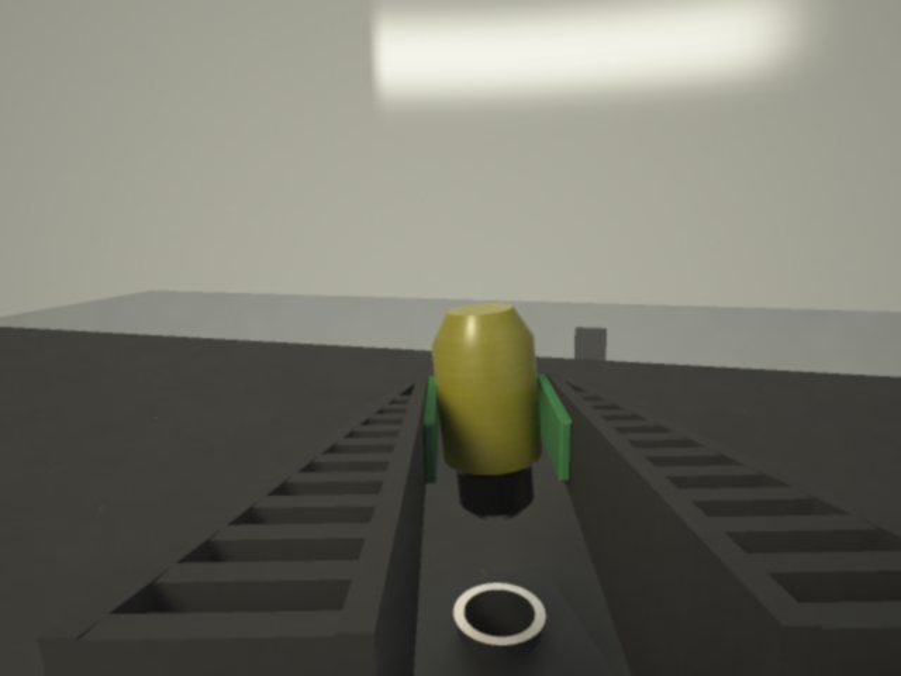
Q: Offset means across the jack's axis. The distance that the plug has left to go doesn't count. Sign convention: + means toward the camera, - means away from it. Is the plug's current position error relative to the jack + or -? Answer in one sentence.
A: The error is +.
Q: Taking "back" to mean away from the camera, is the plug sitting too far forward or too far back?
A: too far forward
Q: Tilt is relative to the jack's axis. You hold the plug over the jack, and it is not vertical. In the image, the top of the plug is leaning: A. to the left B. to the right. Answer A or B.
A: A
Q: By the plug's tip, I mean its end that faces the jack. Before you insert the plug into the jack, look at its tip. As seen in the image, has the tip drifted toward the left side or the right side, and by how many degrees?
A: The right side, 5 degrees
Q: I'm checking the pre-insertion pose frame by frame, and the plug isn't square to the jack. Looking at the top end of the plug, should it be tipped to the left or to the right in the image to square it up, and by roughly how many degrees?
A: To the right, about 5°
